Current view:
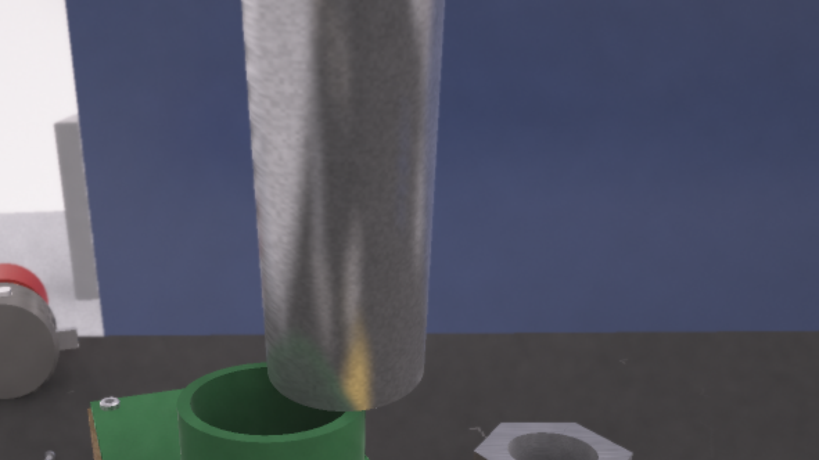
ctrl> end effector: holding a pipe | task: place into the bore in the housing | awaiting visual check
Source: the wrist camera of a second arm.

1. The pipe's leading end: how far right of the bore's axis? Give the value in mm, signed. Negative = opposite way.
16
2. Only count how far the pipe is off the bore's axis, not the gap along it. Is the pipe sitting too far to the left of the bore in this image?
No
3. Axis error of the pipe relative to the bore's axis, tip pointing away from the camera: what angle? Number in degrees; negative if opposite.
11
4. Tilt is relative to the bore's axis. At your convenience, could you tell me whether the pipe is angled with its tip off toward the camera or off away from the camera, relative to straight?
Away
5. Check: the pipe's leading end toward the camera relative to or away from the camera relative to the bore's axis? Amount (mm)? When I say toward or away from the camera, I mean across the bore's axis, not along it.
Away, 9 mm
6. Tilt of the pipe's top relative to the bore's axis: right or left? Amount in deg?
Left, 1°
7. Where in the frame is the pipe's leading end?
(344,365)
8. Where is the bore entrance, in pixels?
(269,398)
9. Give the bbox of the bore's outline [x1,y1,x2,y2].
[190, 367, 351, 435]
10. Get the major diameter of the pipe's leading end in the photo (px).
156 px
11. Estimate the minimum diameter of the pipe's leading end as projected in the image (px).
86 px
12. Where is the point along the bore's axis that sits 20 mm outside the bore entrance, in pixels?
(266,307)
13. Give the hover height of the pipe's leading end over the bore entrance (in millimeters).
3 mm
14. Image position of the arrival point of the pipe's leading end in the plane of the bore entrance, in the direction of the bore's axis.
(344,379)
